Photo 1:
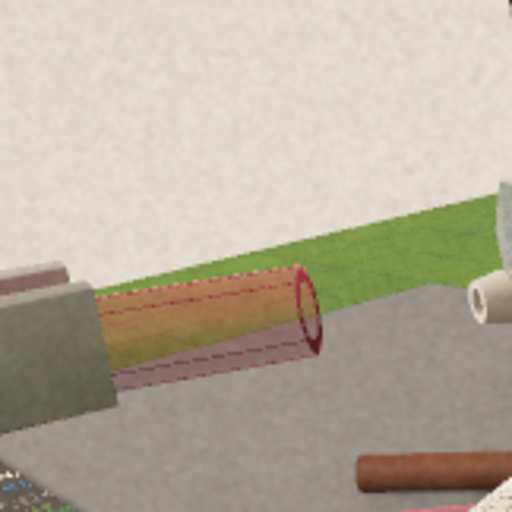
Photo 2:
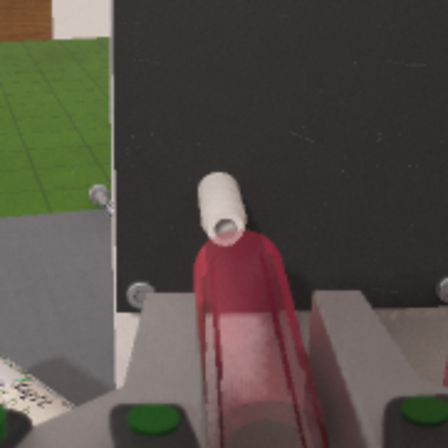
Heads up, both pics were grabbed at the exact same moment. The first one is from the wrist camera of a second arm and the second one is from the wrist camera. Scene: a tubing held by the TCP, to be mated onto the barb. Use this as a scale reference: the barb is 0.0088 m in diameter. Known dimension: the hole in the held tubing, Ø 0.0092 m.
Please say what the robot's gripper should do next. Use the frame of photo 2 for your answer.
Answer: Swing the tubing's rear end 2 degrees away from the camera, pivoting on its leading end. Move the tubing 1 mm left and 4 mm away from the camera. Then guide it straight on.
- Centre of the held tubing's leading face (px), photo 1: (308, 310)
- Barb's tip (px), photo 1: (477, 302)
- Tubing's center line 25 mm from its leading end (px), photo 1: (144, 338)
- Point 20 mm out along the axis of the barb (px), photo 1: (359, 327)
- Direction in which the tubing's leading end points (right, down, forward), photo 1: [0.90, -0.21, 0.38]
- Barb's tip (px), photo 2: (225, 229)
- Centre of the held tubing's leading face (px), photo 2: (238, 270)
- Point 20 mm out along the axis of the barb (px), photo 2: (234, 273)
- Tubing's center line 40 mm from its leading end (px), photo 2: (256, 401)
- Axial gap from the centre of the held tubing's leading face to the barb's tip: 28 mm
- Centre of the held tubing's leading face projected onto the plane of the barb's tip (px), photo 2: (225, 208)
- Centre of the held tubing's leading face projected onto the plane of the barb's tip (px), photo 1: (473, 277)
